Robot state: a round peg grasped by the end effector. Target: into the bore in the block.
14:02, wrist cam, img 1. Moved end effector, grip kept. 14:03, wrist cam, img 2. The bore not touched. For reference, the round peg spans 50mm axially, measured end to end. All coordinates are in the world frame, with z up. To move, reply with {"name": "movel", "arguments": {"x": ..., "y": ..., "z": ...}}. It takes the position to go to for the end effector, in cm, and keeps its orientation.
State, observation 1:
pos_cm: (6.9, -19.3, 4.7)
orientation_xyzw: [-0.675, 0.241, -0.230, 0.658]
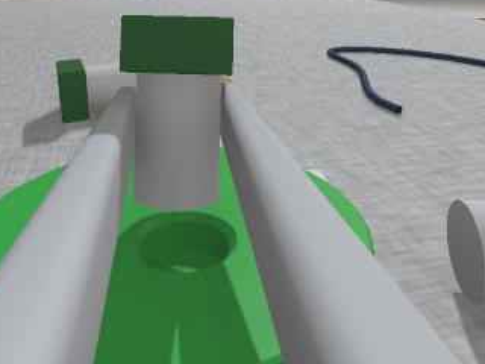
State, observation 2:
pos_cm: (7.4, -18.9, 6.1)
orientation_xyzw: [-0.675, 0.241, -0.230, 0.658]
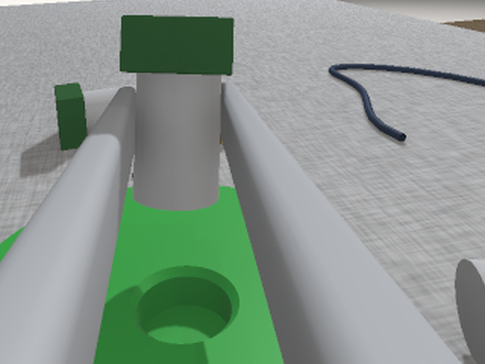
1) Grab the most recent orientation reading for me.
[-0.675, 0.241, -0.230, 0.658]

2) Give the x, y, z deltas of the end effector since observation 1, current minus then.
(0.5, 0.4, 1.4)

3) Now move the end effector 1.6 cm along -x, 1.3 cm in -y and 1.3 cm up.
{"name": "movel", "arguments": {"x": 5.8, "y": -20.2, "z": 7.4}}
